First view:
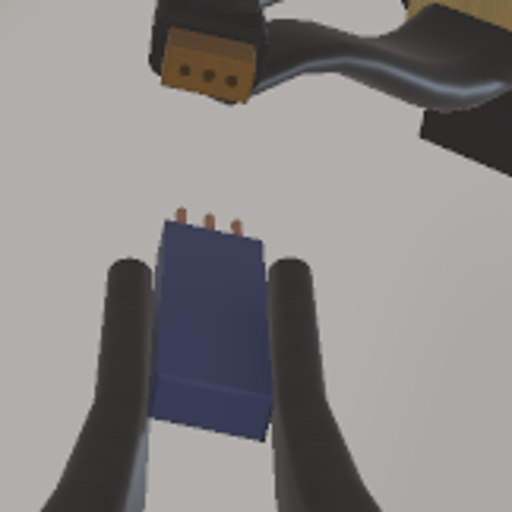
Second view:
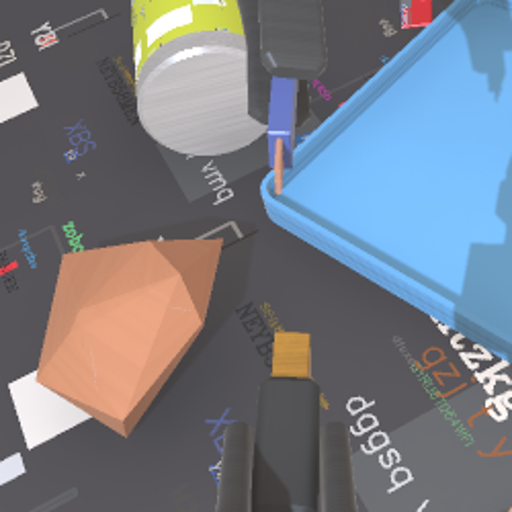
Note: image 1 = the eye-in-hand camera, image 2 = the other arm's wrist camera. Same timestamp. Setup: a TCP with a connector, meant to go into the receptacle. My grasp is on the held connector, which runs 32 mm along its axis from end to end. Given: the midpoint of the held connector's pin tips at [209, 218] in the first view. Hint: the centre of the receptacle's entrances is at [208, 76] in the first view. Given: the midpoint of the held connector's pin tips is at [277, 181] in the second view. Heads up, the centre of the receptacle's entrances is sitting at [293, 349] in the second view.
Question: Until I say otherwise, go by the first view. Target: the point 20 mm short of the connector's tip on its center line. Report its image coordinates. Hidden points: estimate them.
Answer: [210, 327]

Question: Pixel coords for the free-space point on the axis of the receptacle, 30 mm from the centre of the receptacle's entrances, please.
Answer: [209, 190]

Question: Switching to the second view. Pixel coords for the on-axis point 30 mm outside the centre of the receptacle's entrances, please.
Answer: [302, 173]

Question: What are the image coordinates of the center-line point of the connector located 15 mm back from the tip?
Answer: [283, 108]

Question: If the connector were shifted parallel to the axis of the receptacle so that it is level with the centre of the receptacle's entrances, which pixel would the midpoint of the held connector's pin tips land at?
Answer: [265, 345]

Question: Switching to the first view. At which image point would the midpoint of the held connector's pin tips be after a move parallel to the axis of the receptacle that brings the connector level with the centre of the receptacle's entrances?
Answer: [208, 109]

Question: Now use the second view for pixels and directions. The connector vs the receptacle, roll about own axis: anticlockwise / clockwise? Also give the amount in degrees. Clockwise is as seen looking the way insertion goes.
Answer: 0 degrees

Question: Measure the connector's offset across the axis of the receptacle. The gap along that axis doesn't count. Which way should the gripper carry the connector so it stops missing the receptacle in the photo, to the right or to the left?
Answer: It should carry it to the right.

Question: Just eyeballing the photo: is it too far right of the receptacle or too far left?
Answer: It's too far left.

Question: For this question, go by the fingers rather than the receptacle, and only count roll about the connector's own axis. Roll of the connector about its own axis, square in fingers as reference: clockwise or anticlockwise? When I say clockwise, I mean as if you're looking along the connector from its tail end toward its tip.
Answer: clockwise

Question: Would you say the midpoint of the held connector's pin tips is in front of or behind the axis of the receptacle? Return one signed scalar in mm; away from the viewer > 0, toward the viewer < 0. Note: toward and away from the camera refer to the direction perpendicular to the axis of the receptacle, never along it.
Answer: -0.6

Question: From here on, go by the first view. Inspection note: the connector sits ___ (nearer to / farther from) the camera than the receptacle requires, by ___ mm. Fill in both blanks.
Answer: Farther from, 3.7 mm

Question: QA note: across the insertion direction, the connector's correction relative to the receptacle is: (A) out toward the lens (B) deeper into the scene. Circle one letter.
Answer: A
